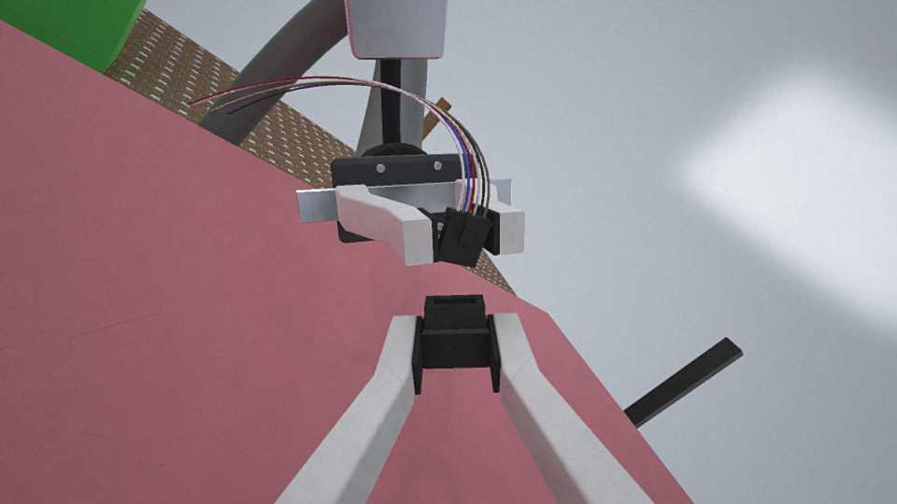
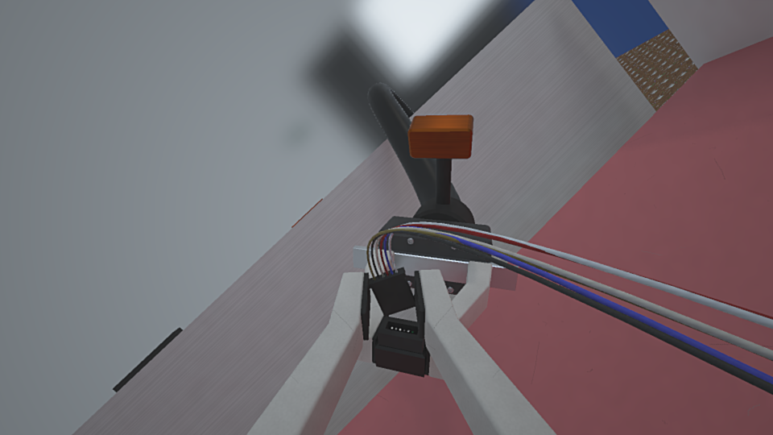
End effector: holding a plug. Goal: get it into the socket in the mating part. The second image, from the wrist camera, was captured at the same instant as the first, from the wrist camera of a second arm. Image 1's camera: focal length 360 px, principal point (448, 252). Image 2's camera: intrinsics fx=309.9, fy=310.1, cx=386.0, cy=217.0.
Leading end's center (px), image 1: (453, 261)
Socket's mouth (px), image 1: (454, 300)
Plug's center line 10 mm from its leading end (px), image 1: (463, 236)
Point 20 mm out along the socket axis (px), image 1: (452, 247)
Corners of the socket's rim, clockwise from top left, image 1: (433, 298), (475, 297), (476, 303), (432, 304)
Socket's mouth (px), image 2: (402, 327)
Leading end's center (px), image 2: (400, 308)
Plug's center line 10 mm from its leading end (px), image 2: (392, 290)
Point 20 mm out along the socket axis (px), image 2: (401, 295)
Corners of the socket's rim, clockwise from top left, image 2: (387, 321), (419, 326), (417, 334), (385, 328)
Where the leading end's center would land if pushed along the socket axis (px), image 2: (400, 331)
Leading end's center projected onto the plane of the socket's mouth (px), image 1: (454, 298)
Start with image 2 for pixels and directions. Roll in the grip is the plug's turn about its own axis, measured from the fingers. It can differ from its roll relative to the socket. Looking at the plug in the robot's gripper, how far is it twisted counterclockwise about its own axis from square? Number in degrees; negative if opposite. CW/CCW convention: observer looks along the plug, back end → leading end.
1
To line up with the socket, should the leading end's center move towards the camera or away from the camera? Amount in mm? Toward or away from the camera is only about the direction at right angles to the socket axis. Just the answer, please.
2.0 mm away
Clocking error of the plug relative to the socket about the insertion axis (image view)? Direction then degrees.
CCW 18 deg
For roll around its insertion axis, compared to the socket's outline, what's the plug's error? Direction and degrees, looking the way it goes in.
Counterclockwise 18°
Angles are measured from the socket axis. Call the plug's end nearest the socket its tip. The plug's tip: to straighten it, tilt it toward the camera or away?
Away, by 7°.
